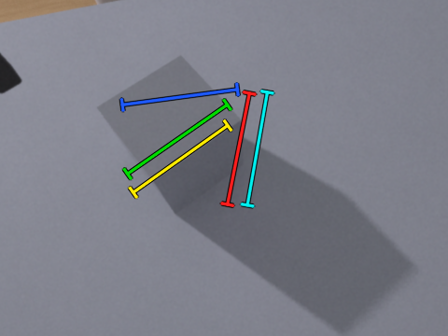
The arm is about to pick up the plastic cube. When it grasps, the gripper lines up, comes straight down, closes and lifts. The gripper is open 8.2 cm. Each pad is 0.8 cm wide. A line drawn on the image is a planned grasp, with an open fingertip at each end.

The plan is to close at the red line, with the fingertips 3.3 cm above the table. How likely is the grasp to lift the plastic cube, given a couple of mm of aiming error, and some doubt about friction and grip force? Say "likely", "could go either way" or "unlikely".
unlikely
